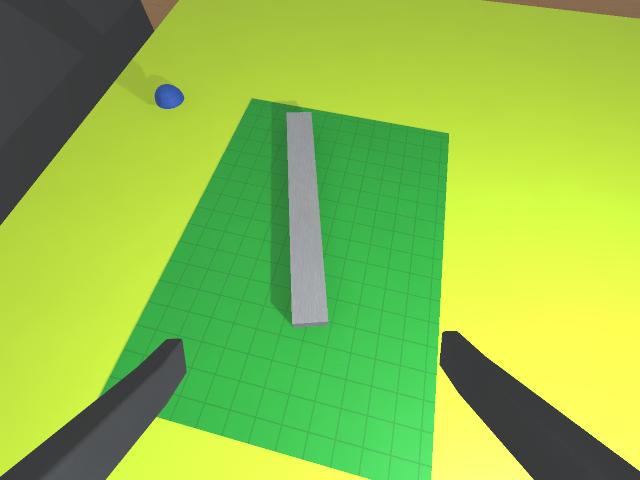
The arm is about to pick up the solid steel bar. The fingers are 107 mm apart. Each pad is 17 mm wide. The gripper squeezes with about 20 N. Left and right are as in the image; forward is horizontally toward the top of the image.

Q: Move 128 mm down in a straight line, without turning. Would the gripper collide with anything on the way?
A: No.
